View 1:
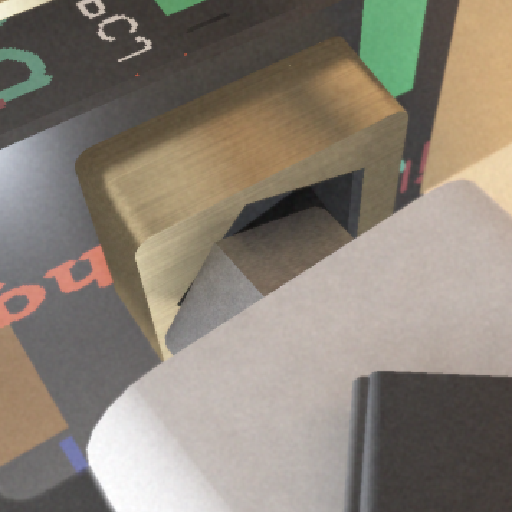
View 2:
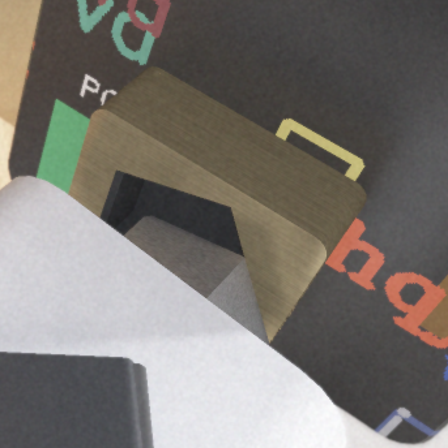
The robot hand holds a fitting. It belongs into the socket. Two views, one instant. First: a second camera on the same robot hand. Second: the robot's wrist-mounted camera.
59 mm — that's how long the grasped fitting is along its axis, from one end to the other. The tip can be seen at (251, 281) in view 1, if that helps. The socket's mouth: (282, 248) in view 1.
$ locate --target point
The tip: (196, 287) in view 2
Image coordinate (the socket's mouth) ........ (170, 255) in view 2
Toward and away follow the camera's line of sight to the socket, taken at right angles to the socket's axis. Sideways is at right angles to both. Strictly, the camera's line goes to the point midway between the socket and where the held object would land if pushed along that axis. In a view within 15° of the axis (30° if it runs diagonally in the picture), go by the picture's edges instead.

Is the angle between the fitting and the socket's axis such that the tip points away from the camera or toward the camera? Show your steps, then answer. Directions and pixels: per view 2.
Tip at (196, 287)
10 mm back along its center line: (156, 328)
If it were straight, that would be at (162, 327)
The difference has a component of 4.9 px away from the camera
At about 4.3 px/mm, that's 4.9 / 4.3 = 1.1 mm
Its back end leans asin(1.1 / 10) = 6° that way, so its tip points toward the camera
Final answer: toward

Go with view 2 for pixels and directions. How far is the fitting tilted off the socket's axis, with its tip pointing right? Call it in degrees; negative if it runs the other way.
3

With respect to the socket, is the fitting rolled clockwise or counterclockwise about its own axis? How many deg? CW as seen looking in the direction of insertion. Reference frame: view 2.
clockwise, 1 deg

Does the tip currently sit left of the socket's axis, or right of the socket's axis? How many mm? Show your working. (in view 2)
Tip at (196, 287), socket at (170, 255)
Gap along the axis ≈ 2.3 mm
Pushed straight in, it lands at (203, 278)
Its miss has a component of 40.4 px right
Scale that way ≈ 6.67 px/mm
Offset = 40.4 / 6.67 = 6.1 mm
Final answer: right, 6.1 mm
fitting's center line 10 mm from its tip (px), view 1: (297, 332)
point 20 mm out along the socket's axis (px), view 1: (367, 361)
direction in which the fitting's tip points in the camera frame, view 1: [-0.67, -0.64, 0.37]
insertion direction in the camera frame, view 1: [-0.60, -0.73, 0.32]
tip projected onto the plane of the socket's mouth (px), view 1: (242, 268)
